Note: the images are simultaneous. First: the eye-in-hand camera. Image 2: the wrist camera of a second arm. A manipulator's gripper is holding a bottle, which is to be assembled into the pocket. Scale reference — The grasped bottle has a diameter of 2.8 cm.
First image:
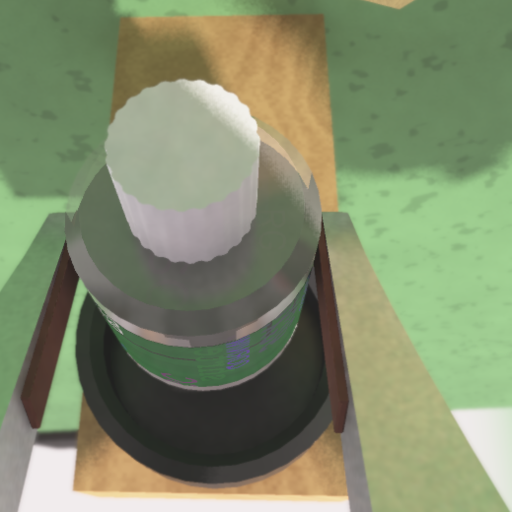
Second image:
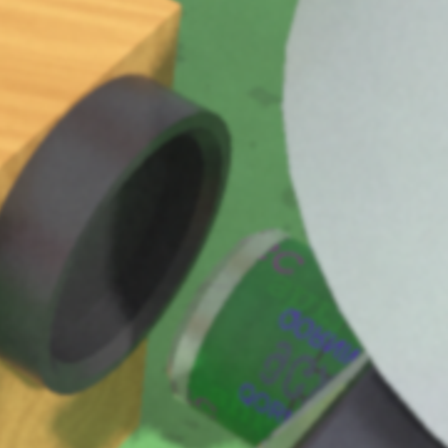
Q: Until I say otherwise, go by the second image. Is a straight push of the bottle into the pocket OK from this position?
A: Yes. It's lined up and straight, so guide it straight in.
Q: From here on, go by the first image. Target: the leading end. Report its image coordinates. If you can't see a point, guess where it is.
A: (205, 298)
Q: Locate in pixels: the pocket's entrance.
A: (213, 333)
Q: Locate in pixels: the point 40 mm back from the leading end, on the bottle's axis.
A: (185, 162)
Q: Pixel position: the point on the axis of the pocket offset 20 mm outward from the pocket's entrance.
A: (208, 294)
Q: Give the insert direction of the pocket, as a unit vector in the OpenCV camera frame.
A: [0.05, 0.44, 0.90]
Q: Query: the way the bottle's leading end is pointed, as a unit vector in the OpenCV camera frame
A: [0.05, 0.44, 0.90]
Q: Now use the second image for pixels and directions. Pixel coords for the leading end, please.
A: (217, 308)
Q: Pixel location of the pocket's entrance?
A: (138, 258)
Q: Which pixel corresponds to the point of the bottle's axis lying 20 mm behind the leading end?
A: (333, 378)
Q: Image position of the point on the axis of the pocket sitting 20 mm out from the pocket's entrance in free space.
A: (251, 326)
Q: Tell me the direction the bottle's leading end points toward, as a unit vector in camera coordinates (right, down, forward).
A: [-0.78, -0.53, 0.34]
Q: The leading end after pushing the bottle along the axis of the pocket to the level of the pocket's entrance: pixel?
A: (140, 262)
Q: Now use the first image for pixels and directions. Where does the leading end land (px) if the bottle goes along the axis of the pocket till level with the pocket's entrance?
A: (209, 324)
